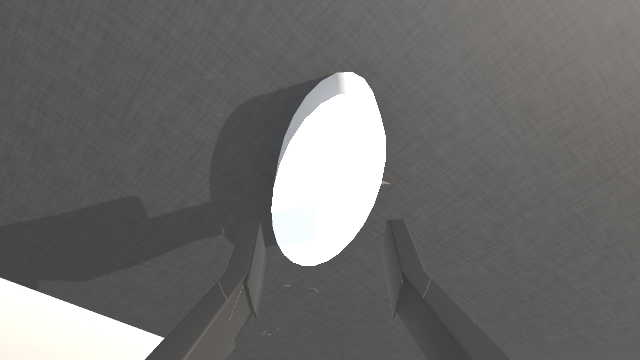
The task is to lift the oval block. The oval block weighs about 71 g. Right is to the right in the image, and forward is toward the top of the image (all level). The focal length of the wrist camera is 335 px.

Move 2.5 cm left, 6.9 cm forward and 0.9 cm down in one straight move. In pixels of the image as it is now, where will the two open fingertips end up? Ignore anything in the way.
[160, 62] and [322, 59]

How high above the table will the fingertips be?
3.5 cm

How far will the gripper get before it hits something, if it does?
All the way
